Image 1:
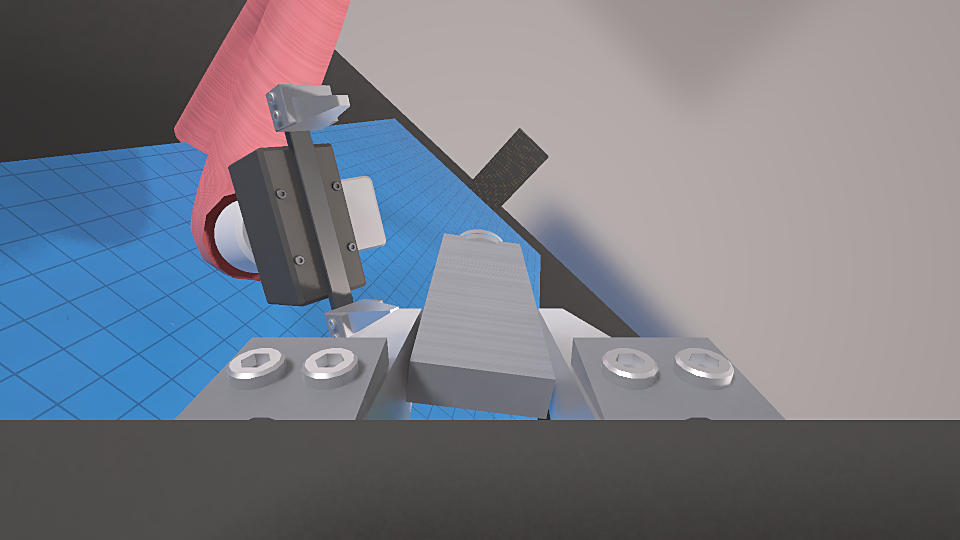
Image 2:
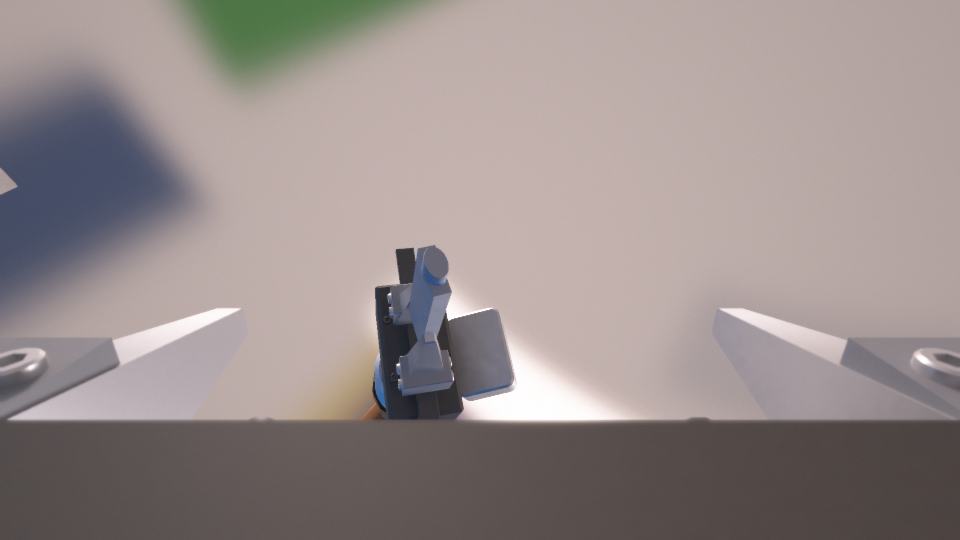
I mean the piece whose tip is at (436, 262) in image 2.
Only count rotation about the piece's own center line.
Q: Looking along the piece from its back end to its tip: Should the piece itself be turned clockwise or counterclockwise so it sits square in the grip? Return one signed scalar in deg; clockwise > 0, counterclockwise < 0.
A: -8.5
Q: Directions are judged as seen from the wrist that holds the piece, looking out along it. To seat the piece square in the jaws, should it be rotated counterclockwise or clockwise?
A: counterclockwise
